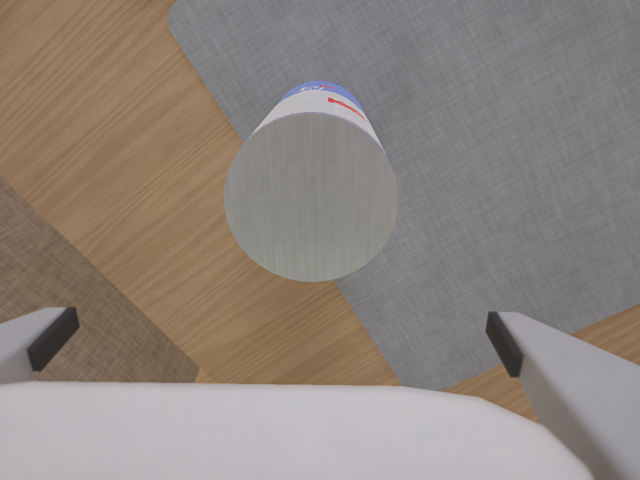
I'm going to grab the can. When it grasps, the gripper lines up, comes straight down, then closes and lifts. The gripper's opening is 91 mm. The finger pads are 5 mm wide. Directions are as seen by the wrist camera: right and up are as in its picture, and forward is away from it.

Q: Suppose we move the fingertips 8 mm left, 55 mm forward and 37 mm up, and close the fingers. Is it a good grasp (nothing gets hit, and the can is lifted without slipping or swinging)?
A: Yes.

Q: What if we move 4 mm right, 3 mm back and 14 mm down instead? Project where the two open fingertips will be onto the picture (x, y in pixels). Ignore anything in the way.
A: (88, 382) and (509, 387)

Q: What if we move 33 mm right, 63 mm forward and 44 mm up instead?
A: (261, 165) and (518, 166)

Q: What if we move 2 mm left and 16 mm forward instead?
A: (102, 306) and (455, 310)

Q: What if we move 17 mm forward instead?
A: (112, 305) and (463, 309)

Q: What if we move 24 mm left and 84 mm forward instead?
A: (124, 282) and (351, 285)

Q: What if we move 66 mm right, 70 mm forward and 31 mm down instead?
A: (351, 369) and (598, 372)
